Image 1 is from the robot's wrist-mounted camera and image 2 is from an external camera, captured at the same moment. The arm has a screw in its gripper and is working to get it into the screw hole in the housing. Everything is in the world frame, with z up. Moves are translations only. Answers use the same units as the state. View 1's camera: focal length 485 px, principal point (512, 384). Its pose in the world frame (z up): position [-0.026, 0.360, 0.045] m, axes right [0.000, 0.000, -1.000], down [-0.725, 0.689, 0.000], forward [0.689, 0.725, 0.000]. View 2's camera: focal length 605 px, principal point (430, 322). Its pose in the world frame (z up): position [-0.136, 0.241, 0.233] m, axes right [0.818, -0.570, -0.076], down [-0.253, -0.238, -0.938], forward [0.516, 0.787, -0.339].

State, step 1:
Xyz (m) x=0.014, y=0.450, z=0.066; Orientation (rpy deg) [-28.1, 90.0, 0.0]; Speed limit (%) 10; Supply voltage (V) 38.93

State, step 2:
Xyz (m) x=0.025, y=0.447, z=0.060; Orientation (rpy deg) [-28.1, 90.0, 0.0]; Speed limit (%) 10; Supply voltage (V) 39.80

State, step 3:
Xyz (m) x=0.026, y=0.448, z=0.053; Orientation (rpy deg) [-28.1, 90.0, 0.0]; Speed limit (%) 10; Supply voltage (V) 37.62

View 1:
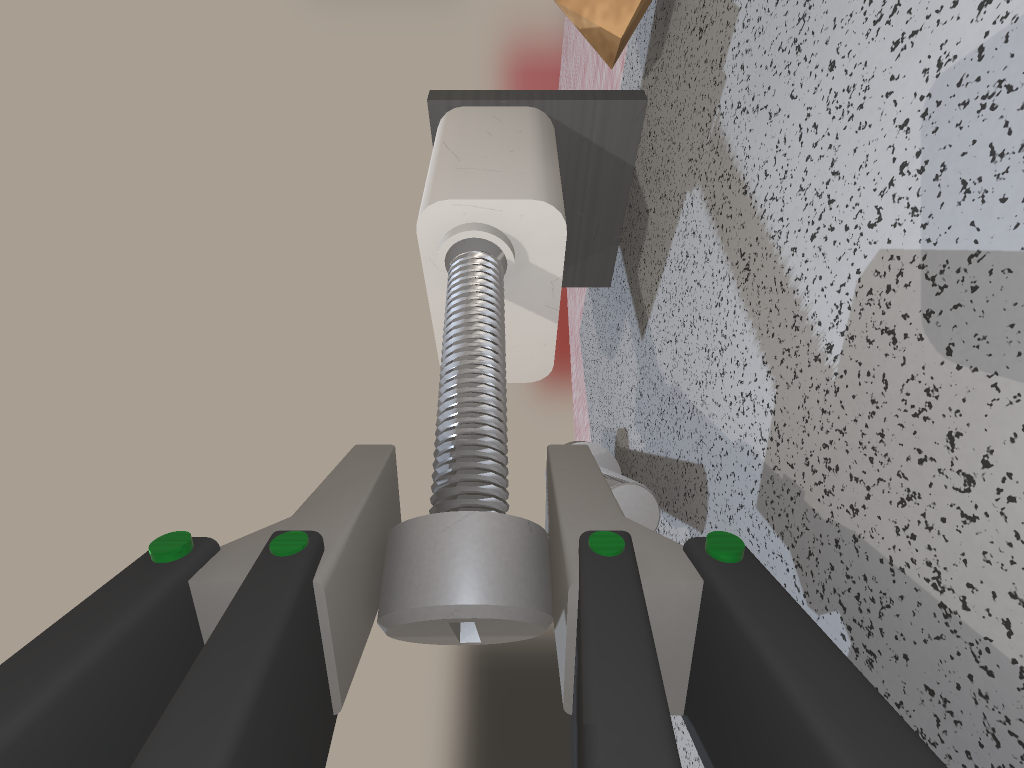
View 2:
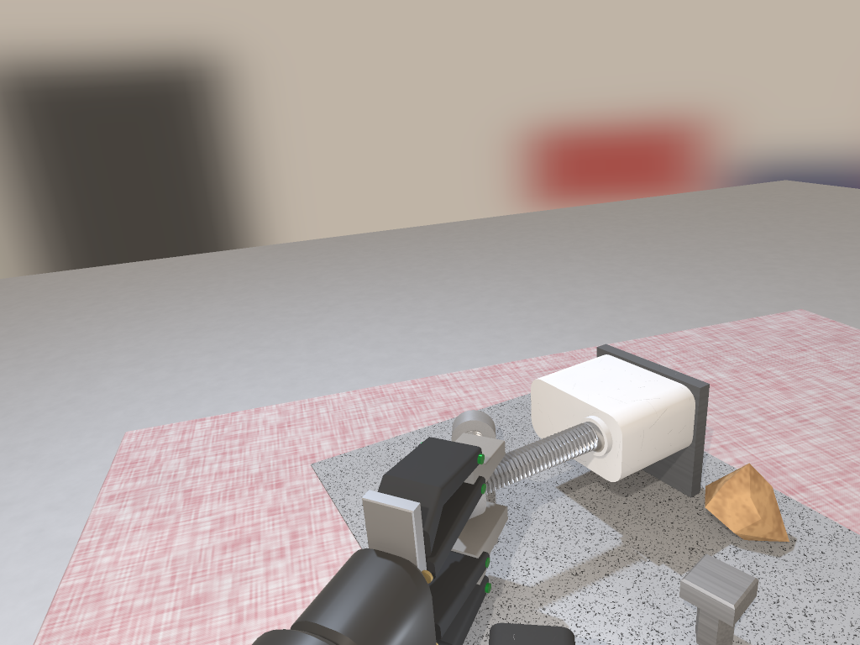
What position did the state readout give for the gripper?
x=0.026, y=0.448, z=0.053

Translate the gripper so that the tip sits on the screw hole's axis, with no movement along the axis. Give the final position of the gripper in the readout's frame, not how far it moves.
x=0.026, y=0.446, z=0.053

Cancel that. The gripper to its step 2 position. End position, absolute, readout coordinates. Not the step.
x=0.025, y=0.447, z=0.060
